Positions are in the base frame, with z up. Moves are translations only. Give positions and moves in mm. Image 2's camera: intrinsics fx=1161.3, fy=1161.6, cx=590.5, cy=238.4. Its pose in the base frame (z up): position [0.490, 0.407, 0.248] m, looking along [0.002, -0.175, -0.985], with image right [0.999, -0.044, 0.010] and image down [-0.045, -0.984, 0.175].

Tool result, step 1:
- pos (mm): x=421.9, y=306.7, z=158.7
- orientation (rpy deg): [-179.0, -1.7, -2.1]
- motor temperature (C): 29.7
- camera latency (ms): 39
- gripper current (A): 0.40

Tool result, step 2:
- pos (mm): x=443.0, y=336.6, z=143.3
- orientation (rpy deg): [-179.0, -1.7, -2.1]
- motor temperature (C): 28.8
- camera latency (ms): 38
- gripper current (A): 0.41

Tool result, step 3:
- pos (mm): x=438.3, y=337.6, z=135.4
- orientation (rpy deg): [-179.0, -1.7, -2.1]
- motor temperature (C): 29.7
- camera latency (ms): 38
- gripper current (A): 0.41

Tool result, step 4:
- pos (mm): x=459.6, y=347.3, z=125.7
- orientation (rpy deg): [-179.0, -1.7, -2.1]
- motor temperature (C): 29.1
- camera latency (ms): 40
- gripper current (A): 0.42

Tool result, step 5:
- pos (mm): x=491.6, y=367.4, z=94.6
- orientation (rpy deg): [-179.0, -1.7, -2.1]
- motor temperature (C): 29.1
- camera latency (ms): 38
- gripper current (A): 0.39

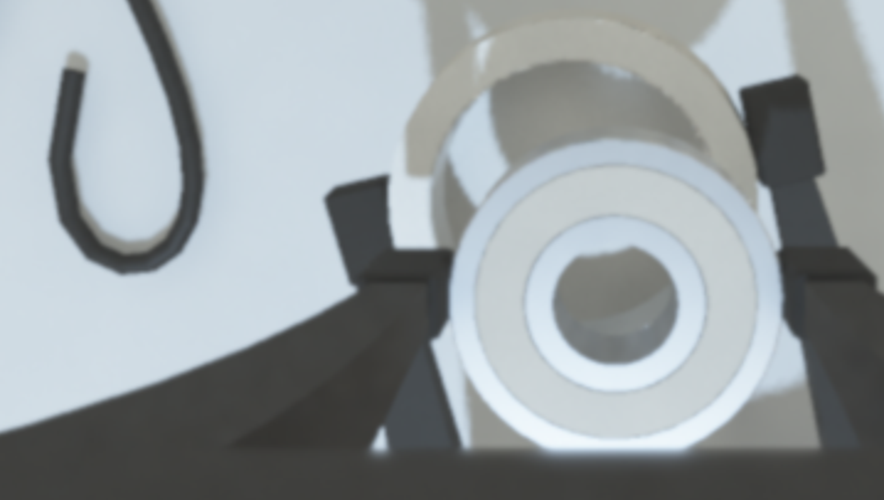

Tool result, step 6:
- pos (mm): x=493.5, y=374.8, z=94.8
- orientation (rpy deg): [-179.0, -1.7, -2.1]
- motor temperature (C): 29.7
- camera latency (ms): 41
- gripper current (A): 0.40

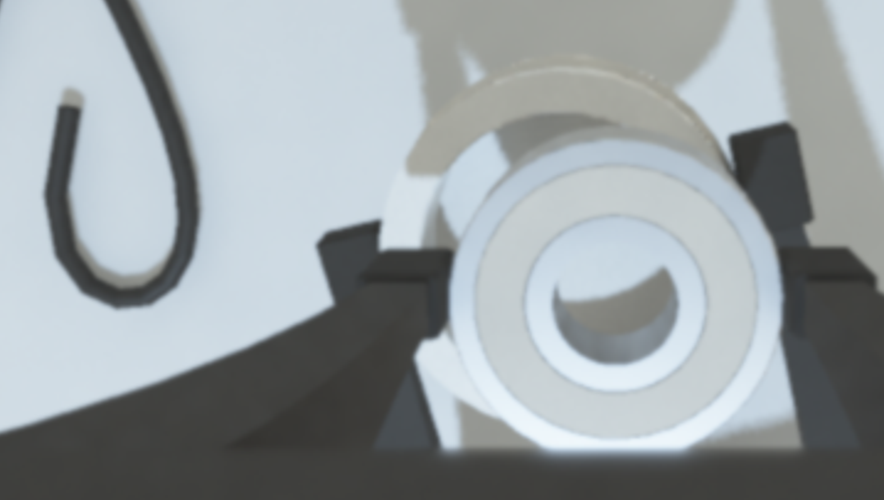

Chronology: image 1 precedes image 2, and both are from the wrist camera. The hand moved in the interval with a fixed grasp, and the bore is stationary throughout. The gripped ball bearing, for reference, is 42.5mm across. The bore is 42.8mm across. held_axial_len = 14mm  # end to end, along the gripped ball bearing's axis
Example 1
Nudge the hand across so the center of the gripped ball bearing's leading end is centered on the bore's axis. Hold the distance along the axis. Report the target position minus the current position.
x=-7.8, y=0.7, z=-0.2
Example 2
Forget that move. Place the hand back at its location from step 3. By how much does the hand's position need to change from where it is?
x=-55.2, y=-37.2, z=40.6
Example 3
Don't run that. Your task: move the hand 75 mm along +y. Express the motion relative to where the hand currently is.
x=0.0, y=75.0, z=0.0
